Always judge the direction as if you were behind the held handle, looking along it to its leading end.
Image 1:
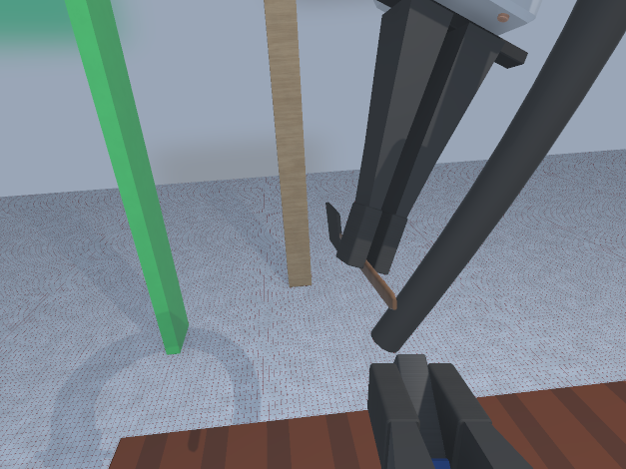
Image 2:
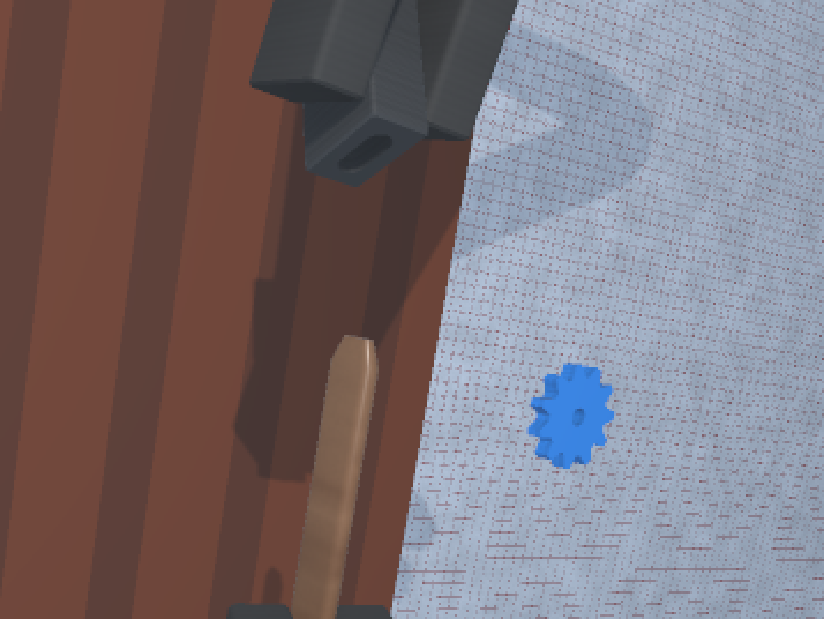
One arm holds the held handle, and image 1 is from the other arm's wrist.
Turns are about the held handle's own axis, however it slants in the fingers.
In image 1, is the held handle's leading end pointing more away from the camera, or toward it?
Toward

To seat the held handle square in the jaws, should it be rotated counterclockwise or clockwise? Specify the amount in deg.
Counterclockwise, 26.4°
